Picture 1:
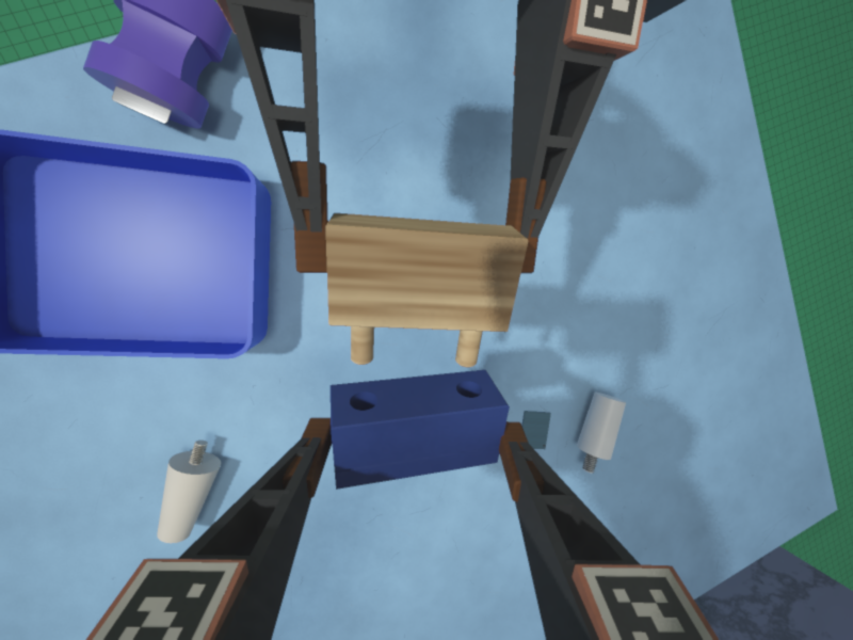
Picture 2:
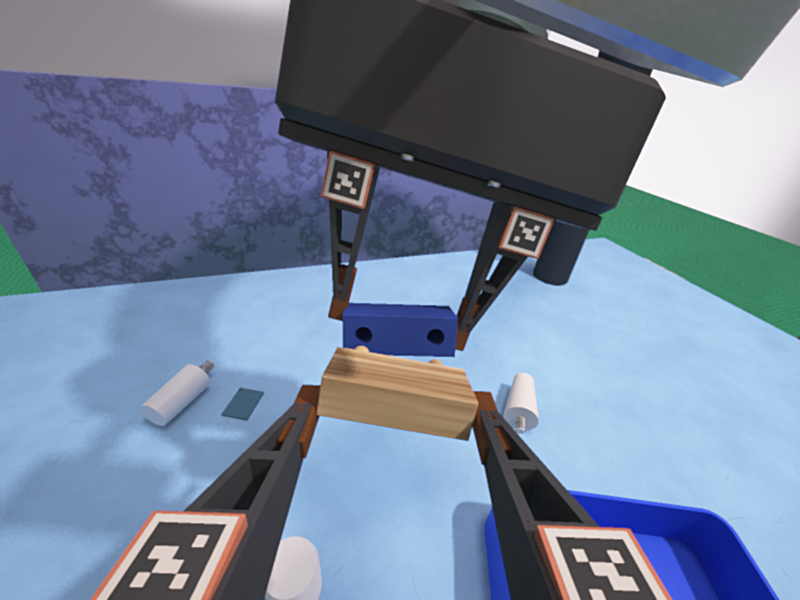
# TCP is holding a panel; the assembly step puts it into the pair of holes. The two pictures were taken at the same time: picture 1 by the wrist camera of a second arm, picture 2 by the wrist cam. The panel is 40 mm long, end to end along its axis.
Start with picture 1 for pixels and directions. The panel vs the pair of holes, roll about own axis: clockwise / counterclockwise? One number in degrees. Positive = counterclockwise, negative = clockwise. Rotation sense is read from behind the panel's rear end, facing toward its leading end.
-8

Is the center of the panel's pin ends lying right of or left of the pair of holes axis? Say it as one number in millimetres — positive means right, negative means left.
-2

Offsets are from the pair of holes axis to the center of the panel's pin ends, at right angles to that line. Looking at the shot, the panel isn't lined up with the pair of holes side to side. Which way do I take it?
Right

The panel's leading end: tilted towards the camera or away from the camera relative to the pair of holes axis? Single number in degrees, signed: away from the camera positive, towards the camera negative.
-1

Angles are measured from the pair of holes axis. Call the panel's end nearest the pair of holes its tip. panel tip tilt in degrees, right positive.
-2

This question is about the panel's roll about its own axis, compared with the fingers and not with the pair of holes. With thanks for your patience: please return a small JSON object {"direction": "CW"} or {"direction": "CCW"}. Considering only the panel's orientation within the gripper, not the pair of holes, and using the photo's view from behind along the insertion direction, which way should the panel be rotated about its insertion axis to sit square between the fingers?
{"direction": "CCW"}

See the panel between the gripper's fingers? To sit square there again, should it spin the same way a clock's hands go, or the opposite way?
It should spin the opposite way to a clock's hands, by 8°.

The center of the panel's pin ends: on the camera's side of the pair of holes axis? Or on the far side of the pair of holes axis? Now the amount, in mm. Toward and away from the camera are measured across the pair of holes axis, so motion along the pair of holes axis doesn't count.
Far side, 8 mm

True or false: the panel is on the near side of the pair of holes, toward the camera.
False
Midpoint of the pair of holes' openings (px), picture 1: x=418, y=394
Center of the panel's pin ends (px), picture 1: x=414, y=360
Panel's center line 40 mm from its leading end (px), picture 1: x=427, y=226
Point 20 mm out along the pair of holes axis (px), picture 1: x=422, y=334
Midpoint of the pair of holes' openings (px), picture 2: x=399, y=336
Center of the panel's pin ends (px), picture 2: x=398, y=359
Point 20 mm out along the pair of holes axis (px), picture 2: x=401, y=353
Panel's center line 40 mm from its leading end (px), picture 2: x=396, y=409
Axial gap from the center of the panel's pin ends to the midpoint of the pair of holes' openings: 6 mm
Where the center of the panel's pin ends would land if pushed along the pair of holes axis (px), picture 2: x=397, y=354
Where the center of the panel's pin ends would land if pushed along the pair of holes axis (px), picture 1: x=413, y=377

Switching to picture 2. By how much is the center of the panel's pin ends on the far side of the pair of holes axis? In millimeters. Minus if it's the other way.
8
